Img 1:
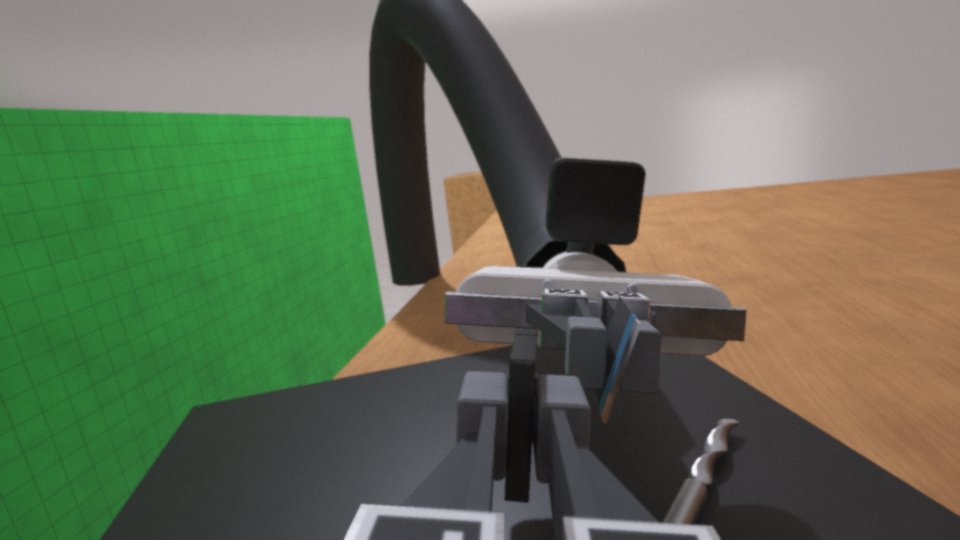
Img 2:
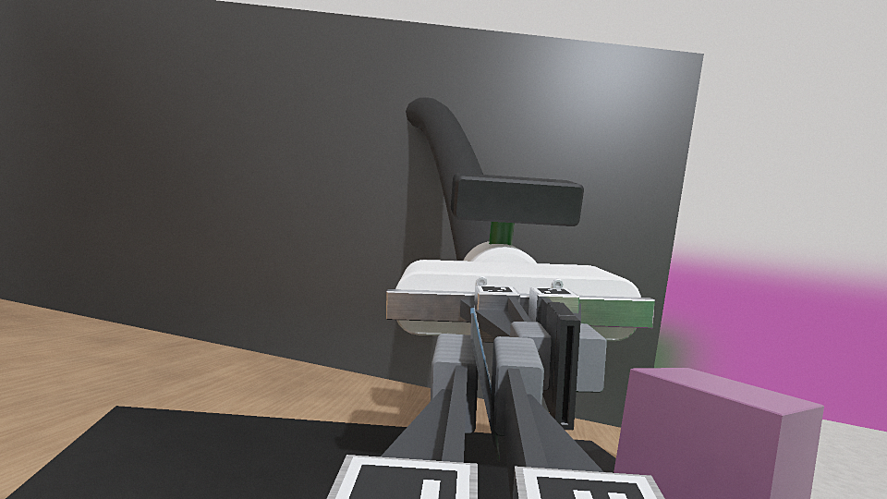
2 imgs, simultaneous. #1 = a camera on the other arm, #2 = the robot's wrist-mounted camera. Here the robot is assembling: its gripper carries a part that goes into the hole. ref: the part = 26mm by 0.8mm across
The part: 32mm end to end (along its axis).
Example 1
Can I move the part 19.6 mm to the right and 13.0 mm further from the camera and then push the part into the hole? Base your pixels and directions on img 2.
No. Roll the part 14.5° clockwise, as seen from its back end. Then make that move, and slide it straight in.
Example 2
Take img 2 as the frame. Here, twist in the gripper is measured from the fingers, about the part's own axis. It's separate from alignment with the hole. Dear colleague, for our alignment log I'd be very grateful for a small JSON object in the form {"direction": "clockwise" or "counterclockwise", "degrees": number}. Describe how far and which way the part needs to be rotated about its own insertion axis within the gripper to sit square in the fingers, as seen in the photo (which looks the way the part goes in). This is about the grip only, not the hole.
{"direction": "clockwise", "degrees": 14.5}
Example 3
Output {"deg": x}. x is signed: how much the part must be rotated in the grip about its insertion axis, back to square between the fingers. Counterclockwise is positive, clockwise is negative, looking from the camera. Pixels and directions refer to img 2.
{"deg": -14.5}
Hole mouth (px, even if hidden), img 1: [524, 389]
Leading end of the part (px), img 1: [621, 374]
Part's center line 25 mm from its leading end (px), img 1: [608, 344]
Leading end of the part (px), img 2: [482, 351]
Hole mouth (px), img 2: [567, 375]
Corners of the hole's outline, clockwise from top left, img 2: [567, 326], [573, 327], [567, 423], [561, 423]
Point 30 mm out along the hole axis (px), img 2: [596, 428]
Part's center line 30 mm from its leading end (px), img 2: [485, 396]
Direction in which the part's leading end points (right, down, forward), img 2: [0.06, -0.09, 0.99]
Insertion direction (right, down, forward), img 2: [0.06, -0.09, 0.99]
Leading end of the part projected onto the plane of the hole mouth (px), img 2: [482, 351]
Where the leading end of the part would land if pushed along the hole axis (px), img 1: [621, 374]
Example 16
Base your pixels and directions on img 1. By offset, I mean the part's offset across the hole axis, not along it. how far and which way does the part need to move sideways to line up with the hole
23.5 mm left
